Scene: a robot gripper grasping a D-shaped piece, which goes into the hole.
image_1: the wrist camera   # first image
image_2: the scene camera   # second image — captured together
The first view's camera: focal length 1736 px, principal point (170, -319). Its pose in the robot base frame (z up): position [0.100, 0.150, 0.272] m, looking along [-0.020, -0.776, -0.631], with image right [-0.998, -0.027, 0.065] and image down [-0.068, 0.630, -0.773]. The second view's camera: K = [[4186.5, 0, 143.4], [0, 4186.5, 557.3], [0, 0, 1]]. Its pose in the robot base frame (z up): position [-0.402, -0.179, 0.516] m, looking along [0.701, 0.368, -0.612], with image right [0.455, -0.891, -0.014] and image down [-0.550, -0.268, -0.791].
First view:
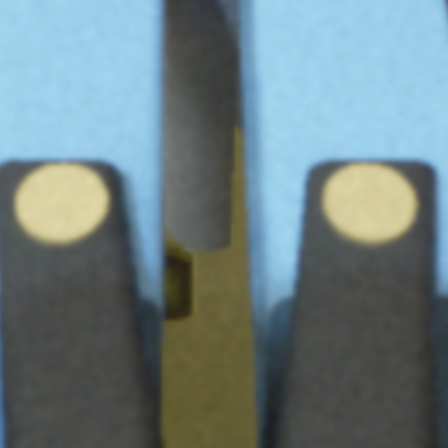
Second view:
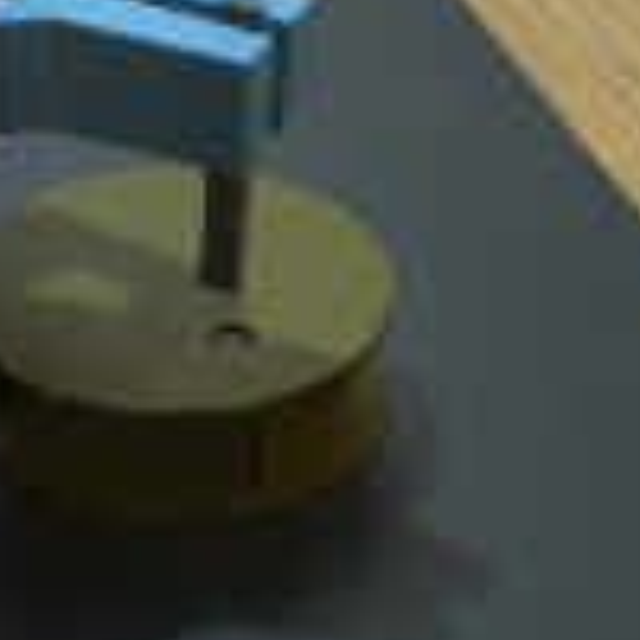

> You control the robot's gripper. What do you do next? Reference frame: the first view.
Tilt the D-shaped piece's upper end 4° right and 2° to the near side, pivoting on its lower end. Shift the D-shaped piece 0.0025 m left and 0.0006 m to the far side. Then guide it straight in.
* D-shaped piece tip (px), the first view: (206, 215)
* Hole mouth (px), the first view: (169, 280)
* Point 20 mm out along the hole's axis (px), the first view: (184, 144)
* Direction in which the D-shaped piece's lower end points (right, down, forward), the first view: [0.00, 0.80, 0.60]
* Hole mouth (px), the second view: (232, 337)
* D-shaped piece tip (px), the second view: (220, 284)
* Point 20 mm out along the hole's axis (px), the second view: (231, 232)
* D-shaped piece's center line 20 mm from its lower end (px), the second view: (228, 175)
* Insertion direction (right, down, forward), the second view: [0.01, 0.79, 0.61]
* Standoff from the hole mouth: 0.0114 m
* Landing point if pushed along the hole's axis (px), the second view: (220, 344)
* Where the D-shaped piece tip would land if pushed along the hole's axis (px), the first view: (196, 290)

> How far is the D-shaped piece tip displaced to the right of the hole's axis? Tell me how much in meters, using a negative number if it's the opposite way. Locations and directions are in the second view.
-0.0018

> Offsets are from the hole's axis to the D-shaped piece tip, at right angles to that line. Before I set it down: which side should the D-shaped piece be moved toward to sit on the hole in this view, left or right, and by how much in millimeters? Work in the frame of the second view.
Right, 1.8 millimeters

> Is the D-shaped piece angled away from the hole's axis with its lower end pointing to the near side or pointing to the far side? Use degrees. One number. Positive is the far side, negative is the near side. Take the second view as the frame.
-2
